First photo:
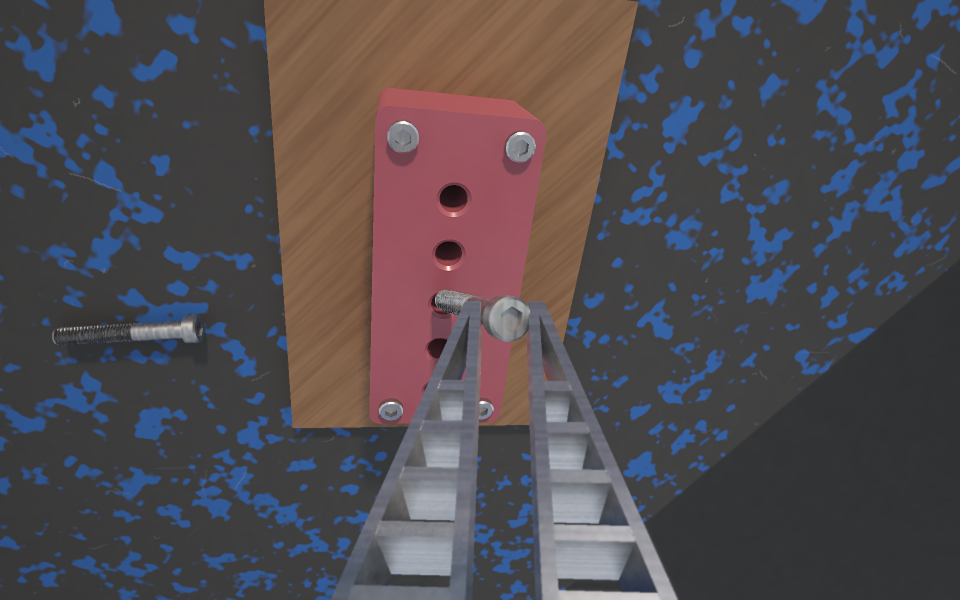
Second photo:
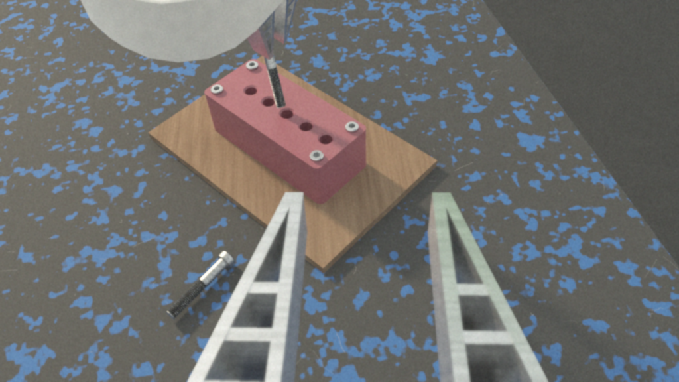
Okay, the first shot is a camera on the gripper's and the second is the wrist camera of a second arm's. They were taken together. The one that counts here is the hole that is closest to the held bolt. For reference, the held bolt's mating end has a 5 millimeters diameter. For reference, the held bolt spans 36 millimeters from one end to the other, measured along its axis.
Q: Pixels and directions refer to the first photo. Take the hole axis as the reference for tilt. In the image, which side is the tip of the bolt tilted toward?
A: Left
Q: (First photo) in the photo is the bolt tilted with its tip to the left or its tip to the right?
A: left
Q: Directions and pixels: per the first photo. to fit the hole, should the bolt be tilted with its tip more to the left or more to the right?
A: right
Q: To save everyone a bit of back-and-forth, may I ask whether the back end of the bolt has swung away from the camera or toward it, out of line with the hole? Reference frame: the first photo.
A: Toward
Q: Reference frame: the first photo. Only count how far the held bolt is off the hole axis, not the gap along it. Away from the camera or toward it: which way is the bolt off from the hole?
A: toward
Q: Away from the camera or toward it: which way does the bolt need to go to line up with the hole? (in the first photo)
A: away
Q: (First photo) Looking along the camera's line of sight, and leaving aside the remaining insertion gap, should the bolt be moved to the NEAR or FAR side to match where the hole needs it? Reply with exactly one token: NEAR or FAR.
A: FAR
